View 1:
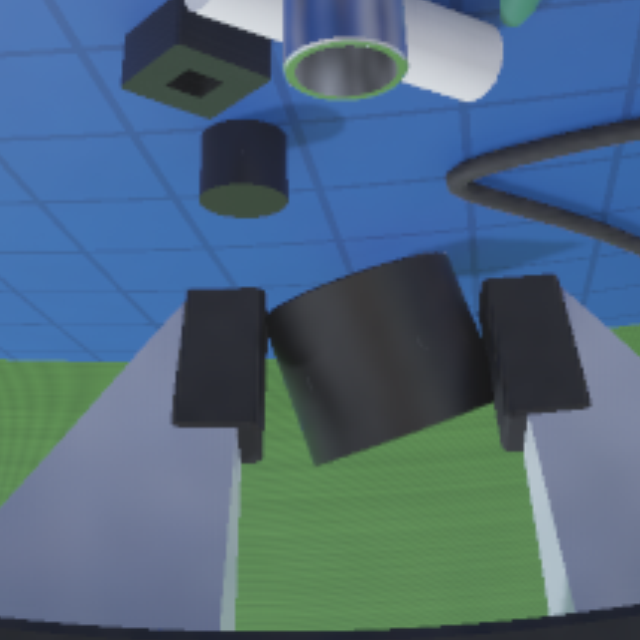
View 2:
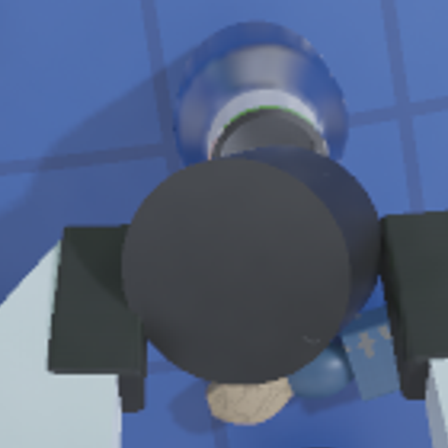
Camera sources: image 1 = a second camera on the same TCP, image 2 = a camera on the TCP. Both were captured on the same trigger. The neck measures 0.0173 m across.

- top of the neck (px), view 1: (346, 72)
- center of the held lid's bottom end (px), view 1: (355, 288)
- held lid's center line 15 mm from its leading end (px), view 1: (398, 402)
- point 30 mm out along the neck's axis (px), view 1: (354, 280)
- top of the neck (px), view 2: (269, 164)
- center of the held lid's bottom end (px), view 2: (281, 245)
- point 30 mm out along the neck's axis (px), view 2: (281, 222)
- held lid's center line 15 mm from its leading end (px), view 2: (244, 267)
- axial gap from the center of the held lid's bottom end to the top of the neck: 31.9 mm
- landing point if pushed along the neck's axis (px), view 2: (269, 180)
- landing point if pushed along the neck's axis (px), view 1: (346, 63)
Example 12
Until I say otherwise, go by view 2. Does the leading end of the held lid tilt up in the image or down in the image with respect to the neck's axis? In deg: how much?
down, 8°
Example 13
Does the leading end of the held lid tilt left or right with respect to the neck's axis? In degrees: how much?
right, 18°
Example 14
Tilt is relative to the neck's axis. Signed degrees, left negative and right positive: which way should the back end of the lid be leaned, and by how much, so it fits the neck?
+18°
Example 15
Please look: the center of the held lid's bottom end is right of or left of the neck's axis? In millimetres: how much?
0.0 mm
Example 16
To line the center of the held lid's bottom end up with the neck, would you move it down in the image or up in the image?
up
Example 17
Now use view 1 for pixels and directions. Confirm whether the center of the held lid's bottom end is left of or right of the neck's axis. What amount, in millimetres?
right, 0.1 mm
